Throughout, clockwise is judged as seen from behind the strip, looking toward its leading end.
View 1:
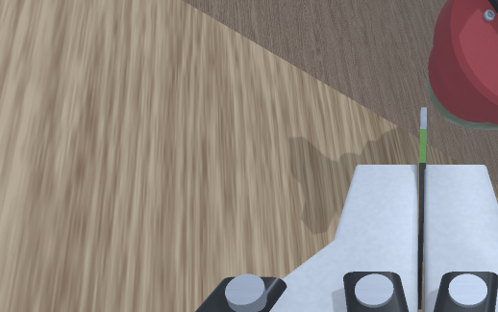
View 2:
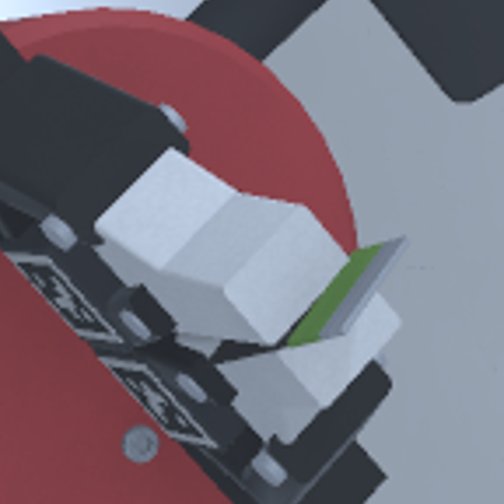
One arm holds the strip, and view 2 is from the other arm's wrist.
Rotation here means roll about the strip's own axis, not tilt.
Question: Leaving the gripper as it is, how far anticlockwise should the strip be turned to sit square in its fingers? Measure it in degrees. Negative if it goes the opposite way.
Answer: 0.0

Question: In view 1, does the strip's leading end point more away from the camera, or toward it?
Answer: away
